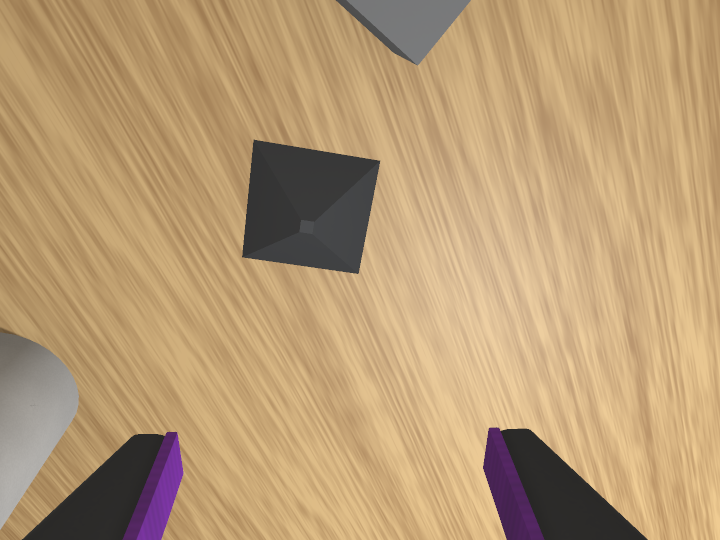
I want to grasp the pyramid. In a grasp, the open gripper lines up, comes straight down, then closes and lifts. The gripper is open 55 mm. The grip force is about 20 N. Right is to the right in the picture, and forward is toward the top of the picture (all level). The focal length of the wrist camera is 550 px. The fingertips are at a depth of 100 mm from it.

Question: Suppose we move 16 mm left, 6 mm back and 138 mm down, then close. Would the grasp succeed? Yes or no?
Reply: No

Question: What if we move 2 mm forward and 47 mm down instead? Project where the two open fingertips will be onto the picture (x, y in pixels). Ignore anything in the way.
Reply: [227, 315] and [440, 314]

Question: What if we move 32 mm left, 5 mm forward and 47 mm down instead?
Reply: [96, 306] and [316, 305]
